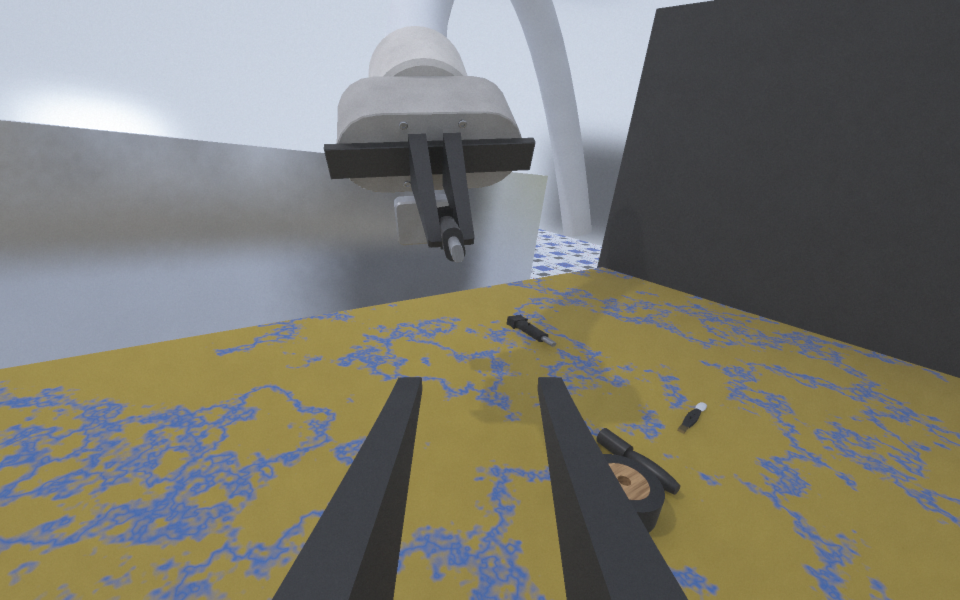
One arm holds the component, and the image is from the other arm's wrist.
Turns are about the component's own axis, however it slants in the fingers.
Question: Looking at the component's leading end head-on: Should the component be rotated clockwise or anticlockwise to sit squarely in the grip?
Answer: Clockwise
